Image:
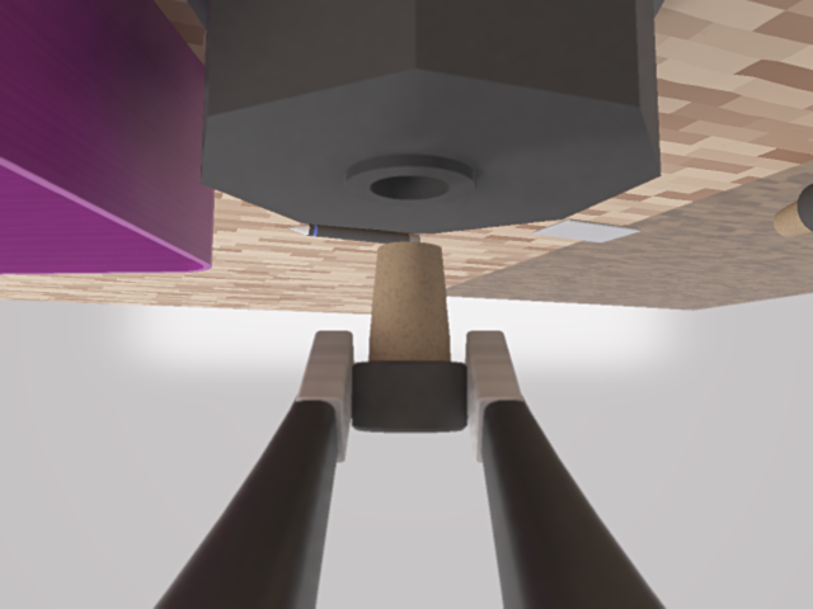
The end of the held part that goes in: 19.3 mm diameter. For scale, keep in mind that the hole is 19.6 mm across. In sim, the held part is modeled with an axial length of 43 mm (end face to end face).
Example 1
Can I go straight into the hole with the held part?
Yes. It's lined up and straight, so slide it straight in.
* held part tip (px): [409, 248]
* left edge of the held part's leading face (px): [377, 248]
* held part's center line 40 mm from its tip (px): [409, 417]
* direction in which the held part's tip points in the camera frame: [0.00, -0.99, 0.11]
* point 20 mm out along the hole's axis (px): [409, 269]
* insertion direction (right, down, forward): [0.00, -0.99, 0.12]
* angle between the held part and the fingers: 57.4 degrees
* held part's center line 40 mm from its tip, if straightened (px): [409, 417]
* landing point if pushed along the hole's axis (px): [409, 188]
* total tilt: 0.1 degrees
